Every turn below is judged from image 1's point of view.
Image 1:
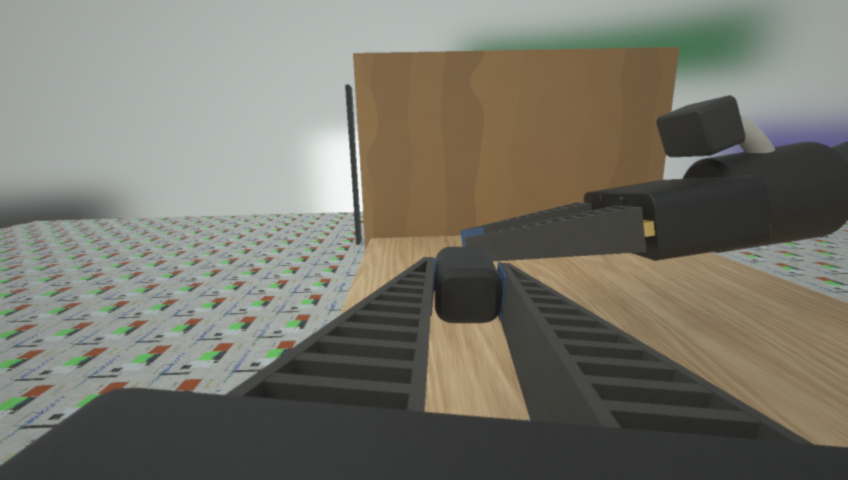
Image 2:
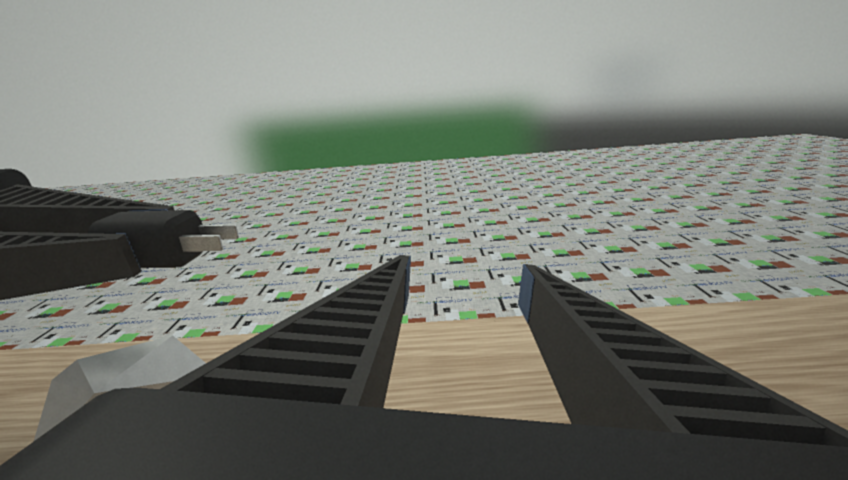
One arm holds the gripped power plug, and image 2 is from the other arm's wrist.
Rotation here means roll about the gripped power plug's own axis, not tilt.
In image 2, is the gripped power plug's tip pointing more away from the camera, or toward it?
Toward
